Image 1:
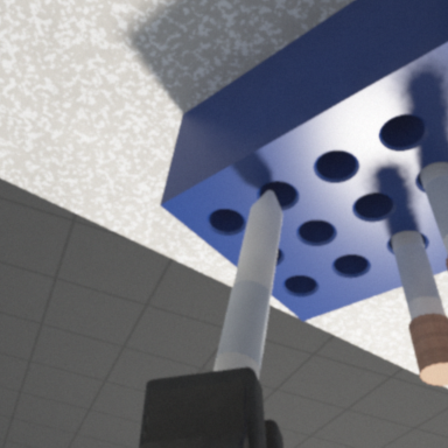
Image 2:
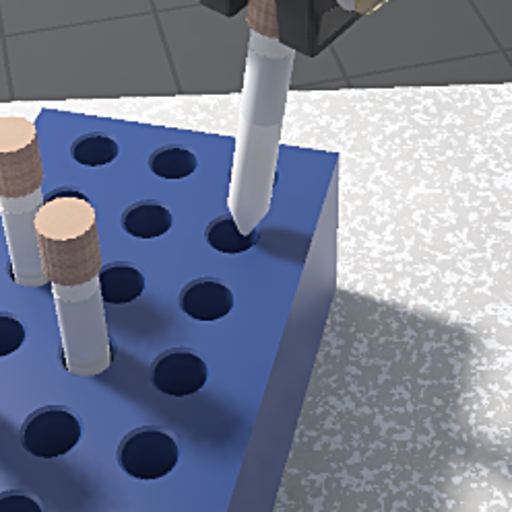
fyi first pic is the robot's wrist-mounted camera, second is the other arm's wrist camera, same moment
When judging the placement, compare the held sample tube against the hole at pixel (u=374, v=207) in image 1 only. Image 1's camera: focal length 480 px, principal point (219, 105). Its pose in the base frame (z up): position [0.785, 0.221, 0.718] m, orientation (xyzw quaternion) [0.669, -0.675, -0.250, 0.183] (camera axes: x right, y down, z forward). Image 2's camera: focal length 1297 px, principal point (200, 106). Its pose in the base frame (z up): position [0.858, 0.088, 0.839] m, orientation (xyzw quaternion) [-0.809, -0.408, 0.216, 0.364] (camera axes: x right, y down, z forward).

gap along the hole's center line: 0 mm

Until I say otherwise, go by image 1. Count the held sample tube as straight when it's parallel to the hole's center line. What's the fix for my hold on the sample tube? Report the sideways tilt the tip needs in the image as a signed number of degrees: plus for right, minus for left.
-7°

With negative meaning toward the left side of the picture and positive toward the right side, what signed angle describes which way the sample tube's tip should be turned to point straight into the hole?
-7°
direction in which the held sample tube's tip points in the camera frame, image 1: [0.21, -0.53, 0.82]
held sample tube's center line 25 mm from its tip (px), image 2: (255, 156)

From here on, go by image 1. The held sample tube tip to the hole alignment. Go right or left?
right
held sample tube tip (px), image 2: (244, 231)

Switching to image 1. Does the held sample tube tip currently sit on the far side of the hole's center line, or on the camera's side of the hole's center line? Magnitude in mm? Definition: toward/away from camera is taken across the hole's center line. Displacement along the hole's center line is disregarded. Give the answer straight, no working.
11 mm to the camera's side

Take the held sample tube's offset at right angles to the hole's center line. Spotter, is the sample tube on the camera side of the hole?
Yes
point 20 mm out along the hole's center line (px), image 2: (111, 224)
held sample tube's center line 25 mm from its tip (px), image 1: (259, 252)
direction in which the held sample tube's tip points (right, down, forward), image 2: [-0.08, 0.78, 0.62]
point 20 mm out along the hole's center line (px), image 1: (385, 259)

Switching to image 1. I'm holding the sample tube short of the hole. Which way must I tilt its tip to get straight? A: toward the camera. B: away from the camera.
A

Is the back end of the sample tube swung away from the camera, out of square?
No
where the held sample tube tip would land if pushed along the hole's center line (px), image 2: (244, 232)
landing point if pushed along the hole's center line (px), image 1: (270, 192)
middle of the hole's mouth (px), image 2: (119, 282)
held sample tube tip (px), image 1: (270, 193)

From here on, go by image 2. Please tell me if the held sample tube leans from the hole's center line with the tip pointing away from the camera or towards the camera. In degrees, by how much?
1° towards
